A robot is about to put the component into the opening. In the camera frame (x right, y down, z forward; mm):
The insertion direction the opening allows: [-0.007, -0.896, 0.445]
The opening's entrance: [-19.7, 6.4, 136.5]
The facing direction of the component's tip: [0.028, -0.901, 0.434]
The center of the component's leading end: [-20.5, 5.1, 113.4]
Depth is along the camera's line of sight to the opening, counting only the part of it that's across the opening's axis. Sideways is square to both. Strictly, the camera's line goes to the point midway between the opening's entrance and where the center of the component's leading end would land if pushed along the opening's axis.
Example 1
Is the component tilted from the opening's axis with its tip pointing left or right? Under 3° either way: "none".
none
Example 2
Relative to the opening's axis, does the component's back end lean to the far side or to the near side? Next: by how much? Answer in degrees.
Far side, 1°
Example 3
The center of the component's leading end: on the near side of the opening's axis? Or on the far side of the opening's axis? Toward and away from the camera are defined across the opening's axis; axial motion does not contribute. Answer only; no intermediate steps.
Near side
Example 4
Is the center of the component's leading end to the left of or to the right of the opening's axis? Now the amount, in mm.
Left, 4.5 mm
